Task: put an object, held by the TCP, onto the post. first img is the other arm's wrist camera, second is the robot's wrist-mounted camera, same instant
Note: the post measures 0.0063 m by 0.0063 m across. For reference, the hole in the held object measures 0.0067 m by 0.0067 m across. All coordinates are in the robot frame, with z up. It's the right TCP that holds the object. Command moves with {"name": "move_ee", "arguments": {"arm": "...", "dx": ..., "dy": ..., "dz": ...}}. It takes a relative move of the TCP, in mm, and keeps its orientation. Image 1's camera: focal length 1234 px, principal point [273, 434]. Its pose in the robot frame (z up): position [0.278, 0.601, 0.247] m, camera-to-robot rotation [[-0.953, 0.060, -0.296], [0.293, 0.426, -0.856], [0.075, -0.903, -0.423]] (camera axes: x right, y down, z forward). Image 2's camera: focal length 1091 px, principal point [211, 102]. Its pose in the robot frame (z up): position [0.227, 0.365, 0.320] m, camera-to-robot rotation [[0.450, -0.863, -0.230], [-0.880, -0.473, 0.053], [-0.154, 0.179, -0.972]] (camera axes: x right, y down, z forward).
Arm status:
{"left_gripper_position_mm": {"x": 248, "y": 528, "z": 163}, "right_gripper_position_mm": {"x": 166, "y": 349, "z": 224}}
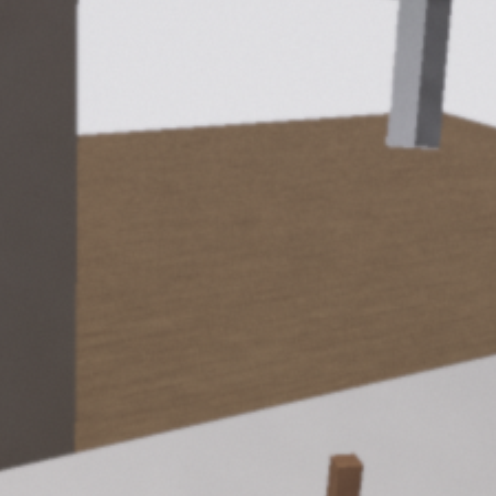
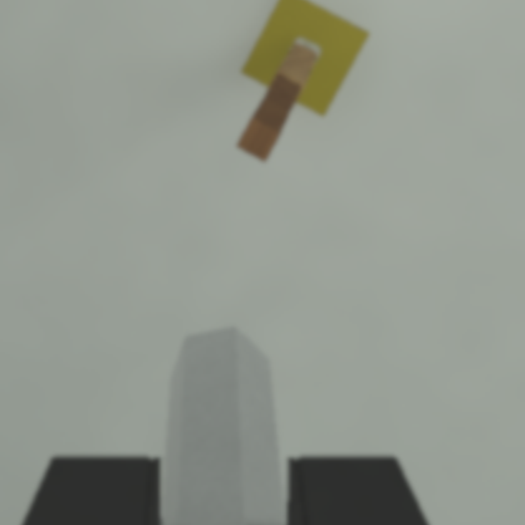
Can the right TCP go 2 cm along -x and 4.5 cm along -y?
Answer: {"name": "move_ee", "arguments": {"arm": "right", "dx": -20, "dy": -45, "dz": 0}}
